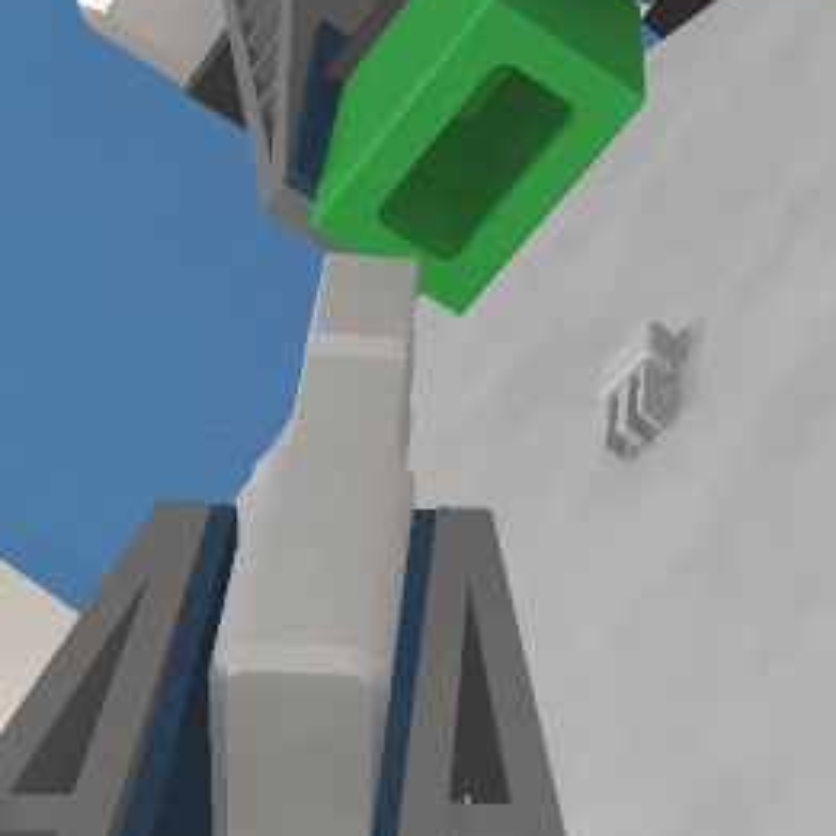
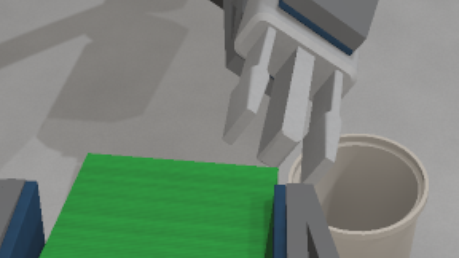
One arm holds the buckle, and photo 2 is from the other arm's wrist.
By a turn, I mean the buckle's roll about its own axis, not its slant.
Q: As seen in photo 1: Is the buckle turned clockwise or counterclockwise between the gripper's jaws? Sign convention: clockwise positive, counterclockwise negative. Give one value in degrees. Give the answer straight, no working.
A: +3
